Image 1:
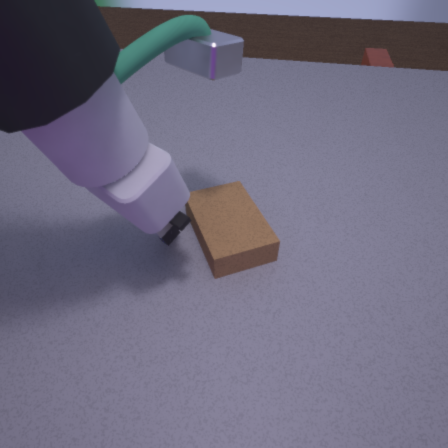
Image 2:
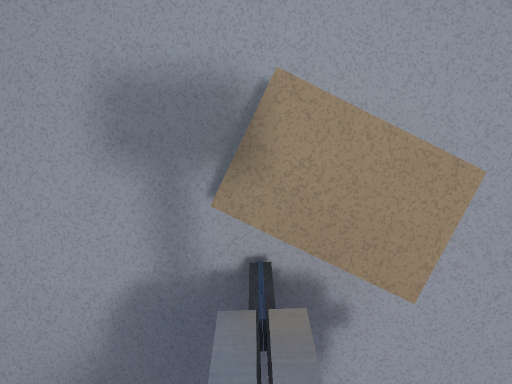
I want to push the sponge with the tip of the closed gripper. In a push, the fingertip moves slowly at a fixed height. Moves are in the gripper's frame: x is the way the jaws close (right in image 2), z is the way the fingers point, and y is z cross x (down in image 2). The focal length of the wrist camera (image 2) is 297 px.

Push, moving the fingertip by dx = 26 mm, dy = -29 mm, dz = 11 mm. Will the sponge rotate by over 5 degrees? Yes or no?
No
